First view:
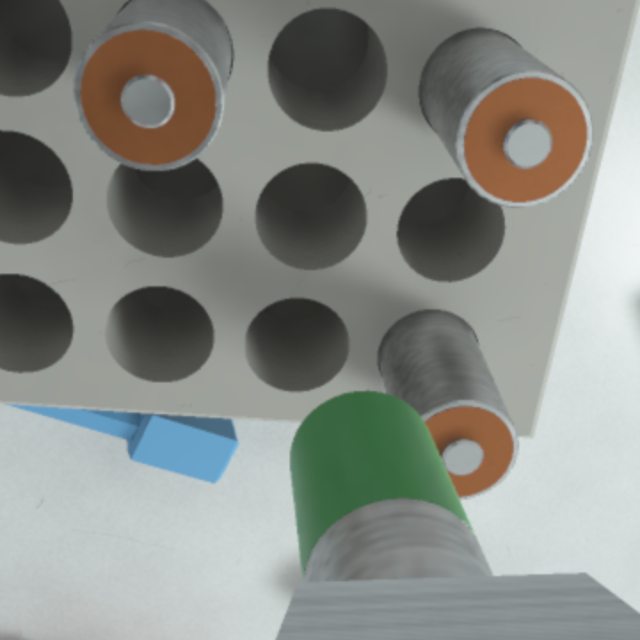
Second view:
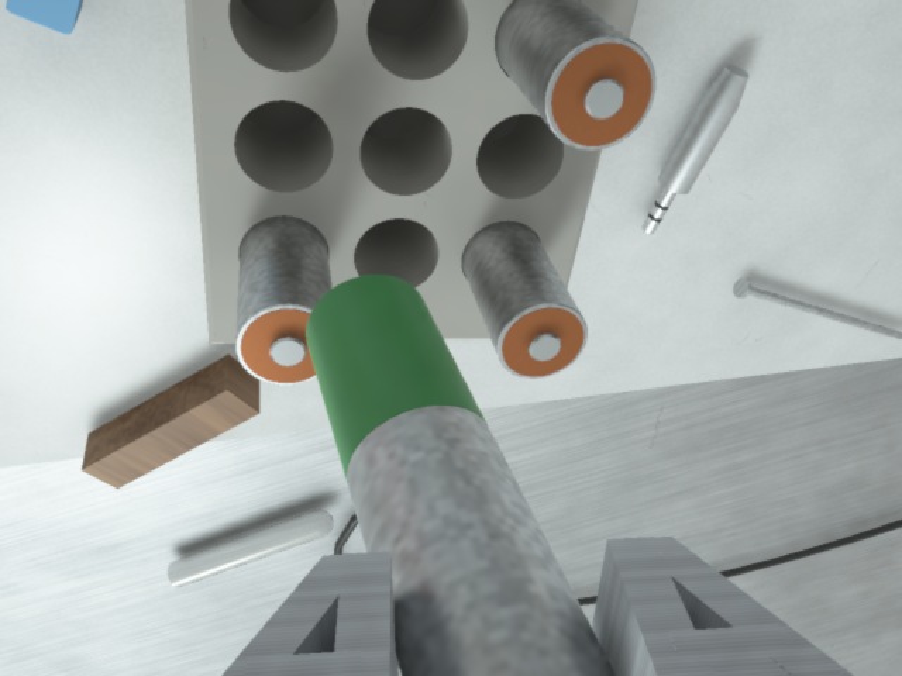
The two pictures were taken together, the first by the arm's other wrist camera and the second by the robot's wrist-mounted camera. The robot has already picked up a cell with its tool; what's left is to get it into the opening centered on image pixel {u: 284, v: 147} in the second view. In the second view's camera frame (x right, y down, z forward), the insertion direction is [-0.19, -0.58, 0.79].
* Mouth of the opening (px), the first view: [297, 346]
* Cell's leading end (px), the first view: [361, 455]
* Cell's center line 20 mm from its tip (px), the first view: [390, 564]
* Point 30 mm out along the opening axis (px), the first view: [305, 464]
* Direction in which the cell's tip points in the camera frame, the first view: [-0.13, -0.35, 0.93]
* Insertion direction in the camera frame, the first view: [-0.10, -0.46, 0.88]
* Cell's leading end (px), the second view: [367, 325]
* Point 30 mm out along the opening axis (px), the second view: [289, 244]
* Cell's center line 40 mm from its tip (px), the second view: [486, 627]
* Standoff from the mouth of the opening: 41.1 mm
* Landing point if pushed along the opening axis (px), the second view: [340, 175]
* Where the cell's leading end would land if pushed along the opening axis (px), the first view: [334, 292]
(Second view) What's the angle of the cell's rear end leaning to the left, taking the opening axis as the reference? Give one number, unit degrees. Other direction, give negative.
-7
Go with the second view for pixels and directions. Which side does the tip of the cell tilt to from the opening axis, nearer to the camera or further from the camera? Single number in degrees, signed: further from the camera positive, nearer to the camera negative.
-2
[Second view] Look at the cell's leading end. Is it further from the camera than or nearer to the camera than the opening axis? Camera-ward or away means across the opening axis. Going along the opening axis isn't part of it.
Further
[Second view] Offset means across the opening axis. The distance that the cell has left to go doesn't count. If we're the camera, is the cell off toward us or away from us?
away from us
